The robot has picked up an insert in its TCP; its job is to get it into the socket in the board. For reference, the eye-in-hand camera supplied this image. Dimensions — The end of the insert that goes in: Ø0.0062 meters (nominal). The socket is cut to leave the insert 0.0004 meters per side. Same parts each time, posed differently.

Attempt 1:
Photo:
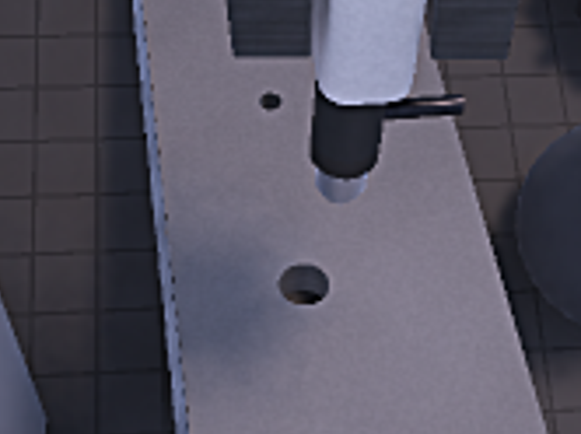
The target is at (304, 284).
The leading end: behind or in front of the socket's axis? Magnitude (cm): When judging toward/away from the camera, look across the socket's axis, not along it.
0.48 cm in front

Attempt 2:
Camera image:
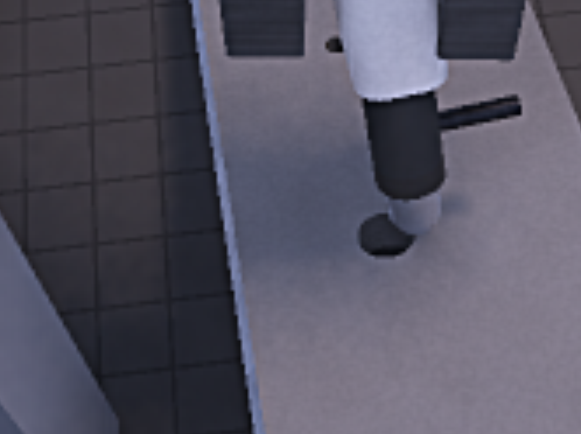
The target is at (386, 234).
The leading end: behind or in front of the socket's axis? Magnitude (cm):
0.05 cm behind

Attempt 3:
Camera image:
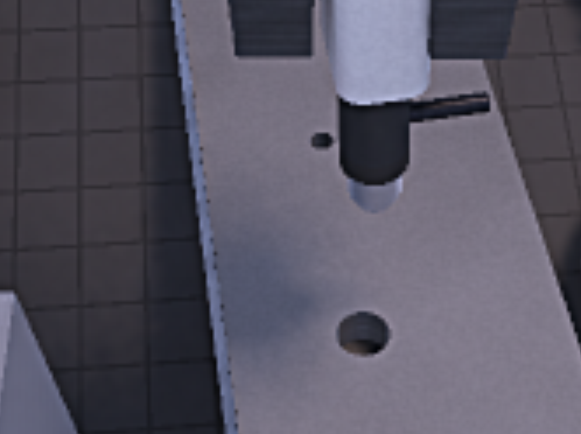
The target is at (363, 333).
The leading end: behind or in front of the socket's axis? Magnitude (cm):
0.42 cm behind

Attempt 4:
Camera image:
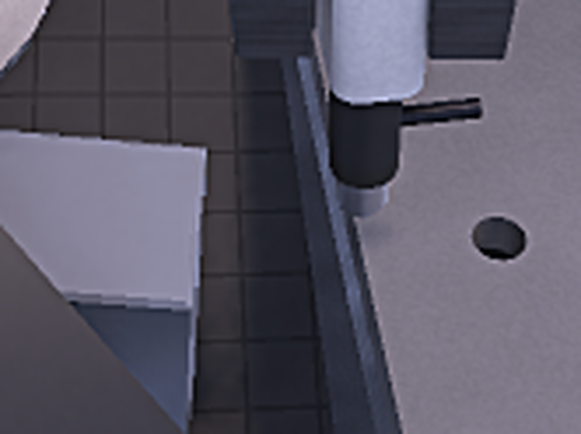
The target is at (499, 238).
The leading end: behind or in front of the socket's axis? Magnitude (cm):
0.53 cm in front

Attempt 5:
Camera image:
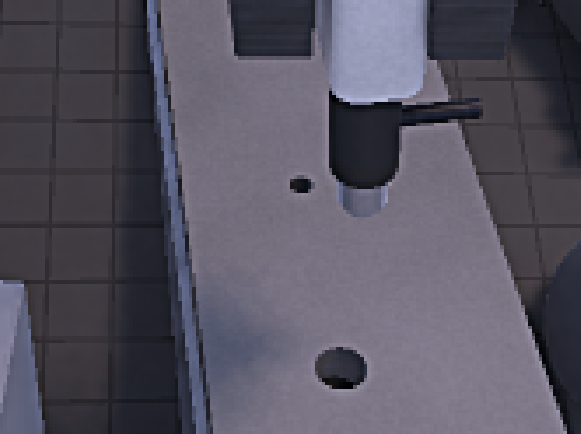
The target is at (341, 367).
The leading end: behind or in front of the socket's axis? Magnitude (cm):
0.29 cm behind

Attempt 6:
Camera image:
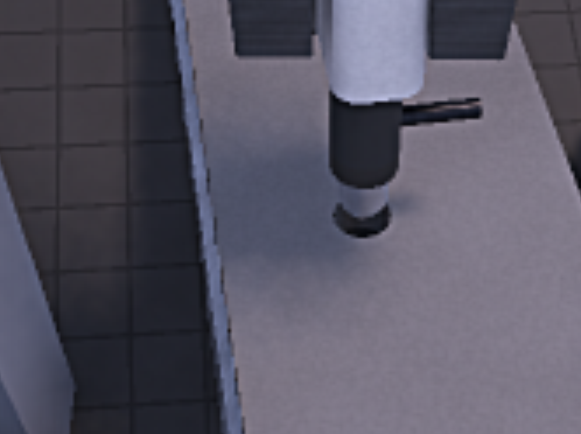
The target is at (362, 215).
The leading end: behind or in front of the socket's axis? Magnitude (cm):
0.00 cm

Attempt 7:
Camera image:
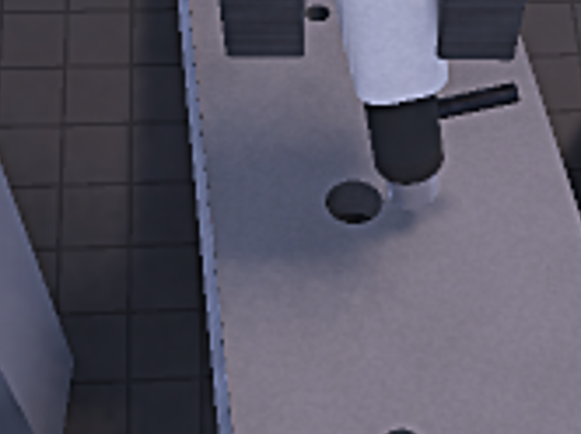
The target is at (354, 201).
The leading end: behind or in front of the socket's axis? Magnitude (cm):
0.19 cm in front

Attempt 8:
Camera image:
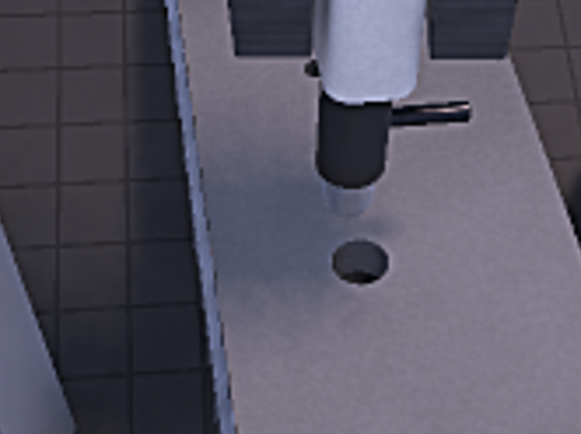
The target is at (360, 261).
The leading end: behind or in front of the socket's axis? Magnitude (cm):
0.33 cm behind
